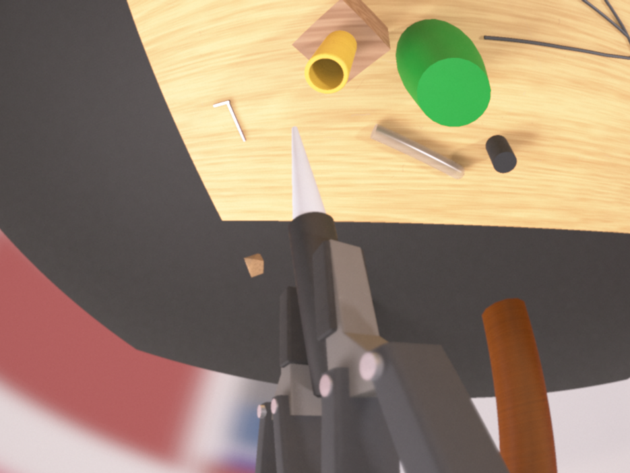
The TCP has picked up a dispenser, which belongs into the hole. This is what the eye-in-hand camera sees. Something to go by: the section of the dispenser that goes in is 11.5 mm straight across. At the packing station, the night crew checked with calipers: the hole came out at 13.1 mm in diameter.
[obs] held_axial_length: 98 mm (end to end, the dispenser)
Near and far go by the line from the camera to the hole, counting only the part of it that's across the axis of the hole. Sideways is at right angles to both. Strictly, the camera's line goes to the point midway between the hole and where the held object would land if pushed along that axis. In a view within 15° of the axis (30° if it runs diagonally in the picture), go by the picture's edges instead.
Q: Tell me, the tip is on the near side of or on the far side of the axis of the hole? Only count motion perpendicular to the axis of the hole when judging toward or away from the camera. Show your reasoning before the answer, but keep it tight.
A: Tip at (294, 128), hole at (326, 74)
Gap along the axis ≈ 4.0 mm
Pushed straight in, it lands at (296, 123)
Its miss has a component of 57.1 px to the far side
Scale that way ≈ 2.24 px/mm
Offset = 57.1 / 2.24 = 25.5 mm
Final answer: far side

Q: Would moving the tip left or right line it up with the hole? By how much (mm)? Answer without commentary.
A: 1.8 mm right

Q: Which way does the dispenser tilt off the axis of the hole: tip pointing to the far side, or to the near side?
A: near side

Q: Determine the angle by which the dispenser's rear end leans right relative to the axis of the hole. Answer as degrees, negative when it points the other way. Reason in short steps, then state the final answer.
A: Tip at (294, 128)
50 mm back along its center line: (313, 238)
If it were straight, that would be at (255, 215)
The difference has a component of 65.0 px right
At about 3.32 px/mm, that's 65.0 / 3.32 = 19.6 mm
Its rear end leans asin(19.6 / 50) = 23° that way, so its tip points left
Final answer: 23
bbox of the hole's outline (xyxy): [308, 58, 343, 90]
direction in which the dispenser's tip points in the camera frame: [-0.17, -0.89, 0.42]
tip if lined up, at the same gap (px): (324, 77)
